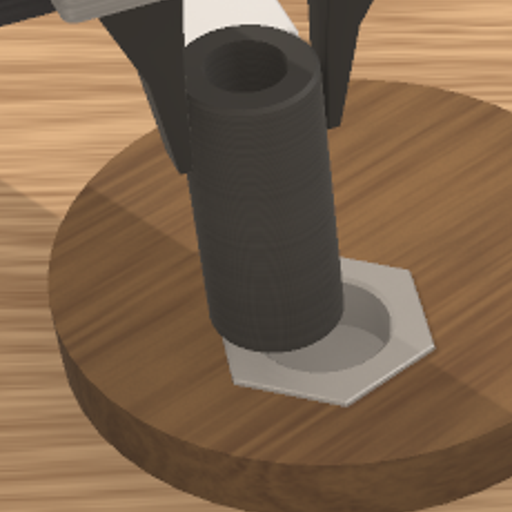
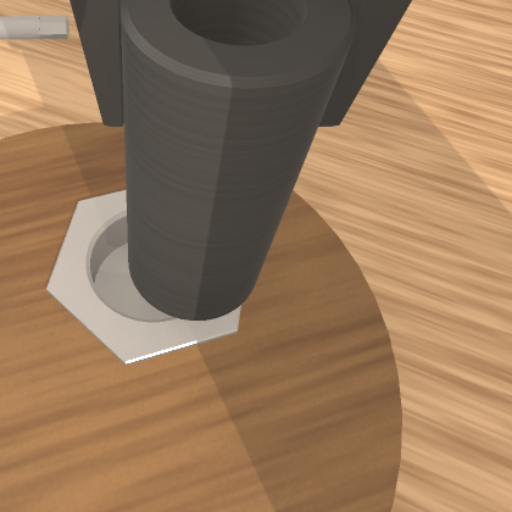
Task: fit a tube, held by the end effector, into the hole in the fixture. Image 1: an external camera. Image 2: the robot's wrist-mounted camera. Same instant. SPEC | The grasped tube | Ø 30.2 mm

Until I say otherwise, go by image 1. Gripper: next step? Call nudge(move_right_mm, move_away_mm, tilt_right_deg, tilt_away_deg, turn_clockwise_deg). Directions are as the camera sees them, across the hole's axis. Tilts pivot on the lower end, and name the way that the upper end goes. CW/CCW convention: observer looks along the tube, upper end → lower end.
nudge(10.0, -0.2, 0, 0, 0)
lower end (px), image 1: (277, 306)
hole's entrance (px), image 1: (323, 323)
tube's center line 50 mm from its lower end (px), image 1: (254, 133)
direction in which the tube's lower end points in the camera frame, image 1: [-0.07, 0.66, 0.75]
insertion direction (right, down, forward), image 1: [-0.07, 0.66, 0.75]
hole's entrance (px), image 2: (151, 260)
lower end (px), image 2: (193, 259)
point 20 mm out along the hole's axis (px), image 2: (153, 214)
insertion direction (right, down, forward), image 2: [0.00, 0.57, 0.82]
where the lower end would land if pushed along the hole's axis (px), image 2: (190, 272)
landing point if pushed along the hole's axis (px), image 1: (279, 326)
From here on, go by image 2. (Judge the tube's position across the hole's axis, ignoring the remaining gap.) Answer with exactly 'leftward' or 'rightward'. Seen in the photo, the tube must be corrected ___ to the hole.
leftward
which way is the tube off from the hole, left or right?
right
